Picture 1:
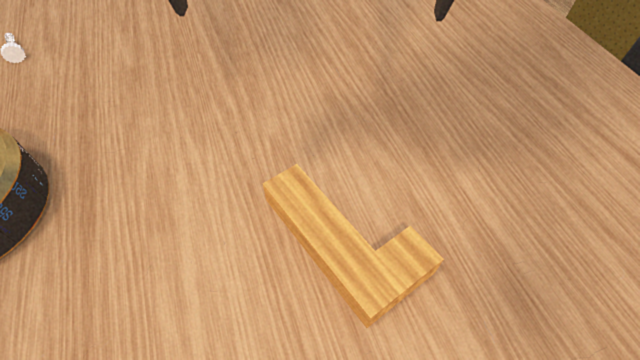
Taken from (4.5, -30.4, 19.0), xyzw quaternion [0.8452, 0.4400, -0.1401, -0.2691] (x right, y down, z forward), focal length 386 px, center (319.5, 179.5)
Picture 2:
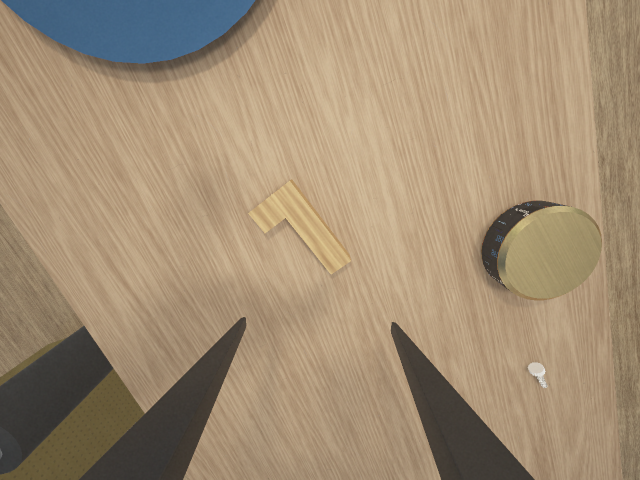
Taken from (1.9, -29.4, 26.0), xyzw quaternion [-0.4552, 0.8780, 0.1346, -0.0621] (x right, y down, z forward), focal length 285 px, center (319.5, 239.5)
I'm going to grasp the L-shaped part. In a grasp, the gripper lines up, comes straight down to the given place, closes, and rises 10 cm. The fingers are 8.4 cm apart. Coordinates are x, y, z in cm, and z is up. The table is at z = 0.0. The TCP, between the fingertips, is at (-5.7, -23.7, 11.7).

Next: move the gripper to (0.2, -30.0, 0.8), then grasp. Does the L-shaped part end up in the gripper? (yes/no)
no

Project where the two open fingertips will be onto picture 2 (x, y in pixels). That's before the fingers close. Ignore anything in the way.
(292, 164) and (390, 167)

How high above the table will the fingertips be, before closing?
0.8 cm

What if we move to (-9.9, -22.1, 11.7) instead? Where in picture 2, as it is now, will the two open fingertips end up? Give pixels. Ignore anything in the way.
(268, 383) and (403, 388)

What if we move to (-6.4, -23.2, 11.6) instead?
(246, 335) and (389, 339)
